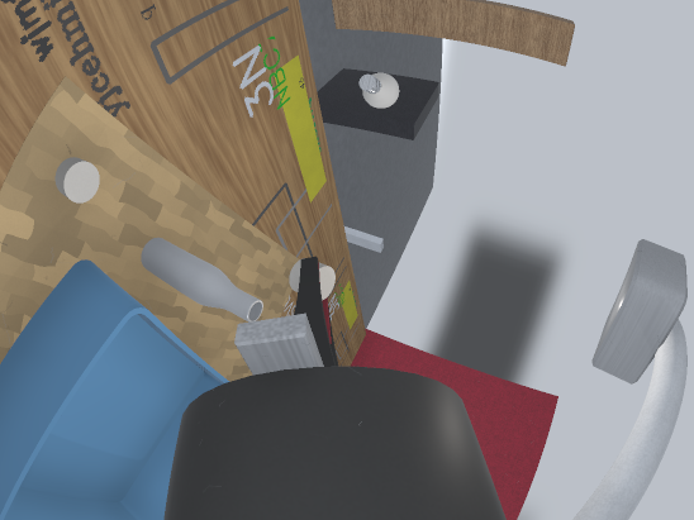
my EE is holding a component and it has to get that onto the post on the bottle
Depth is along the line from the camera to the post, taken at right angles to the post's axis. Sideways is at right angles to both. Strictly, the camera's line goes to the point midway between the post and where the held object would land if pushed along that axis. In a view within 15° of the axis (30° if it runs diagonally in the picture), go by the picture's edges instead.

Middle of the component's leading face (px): [302, 274]
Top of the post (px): [255, 311]
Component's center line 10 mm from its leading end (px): [317, 281]
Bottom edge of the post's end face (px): [250, 323]
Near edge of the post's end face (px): [249, 309]
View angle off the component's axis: 48°
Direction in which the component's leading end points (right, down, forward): [-0.78, -0.23, 0.59]
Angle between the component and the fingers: 45°
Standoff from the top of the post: 4.6 mm
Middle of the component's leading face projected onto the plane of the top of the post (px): [294, 271]
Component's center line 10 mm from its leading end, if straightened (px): [320, 282]
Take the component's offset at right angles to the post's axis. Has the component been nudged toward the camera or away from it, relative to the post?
Away from it
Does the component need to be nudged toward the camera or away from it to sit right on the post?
Toward it
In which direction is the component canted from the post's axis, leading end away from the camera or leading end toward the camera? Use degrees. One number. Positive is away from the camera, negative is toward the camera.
16
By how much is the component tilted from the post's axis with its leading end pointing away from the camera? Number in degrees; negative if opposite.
16
